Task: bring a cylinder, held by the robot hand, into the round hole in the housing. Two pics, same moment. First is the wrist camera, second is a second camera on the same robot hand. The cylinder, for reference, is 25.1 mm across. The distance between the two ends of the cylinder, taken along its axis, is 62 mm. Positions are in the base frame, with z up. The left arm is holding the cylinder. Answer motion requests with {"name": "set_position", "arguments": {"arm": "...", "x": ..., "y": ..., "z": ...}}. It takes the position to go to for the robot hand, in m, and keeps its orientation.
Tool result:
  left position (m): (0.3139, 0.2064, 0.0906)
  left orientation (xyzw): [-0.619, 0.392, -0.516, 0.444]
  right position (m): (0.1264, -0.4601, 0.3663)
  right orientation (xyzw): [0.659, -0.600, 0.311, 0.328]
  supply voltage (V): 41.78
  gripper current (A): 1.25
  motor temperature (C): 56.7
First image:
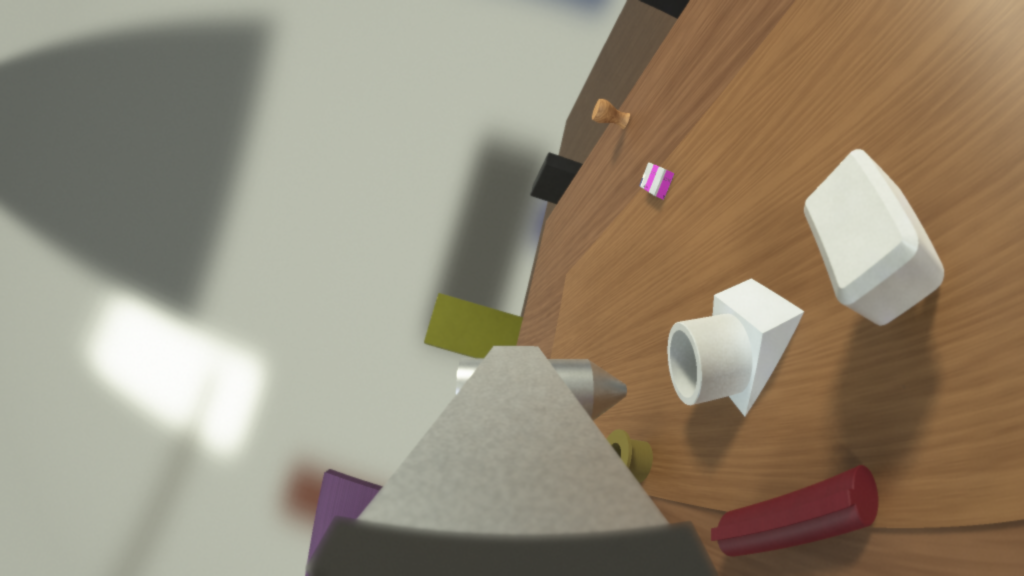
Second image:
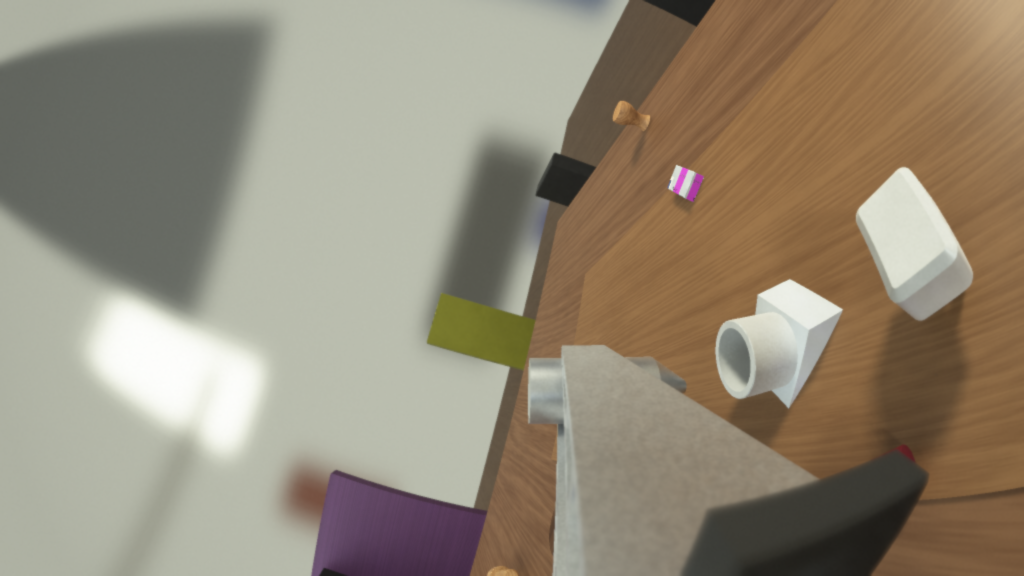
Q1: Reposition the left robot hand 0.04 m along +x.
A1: {"name": "set_position", "arguments": {"arm": "left", "x": 0.3539, "y": 0.2064, "z": 0.0906}}
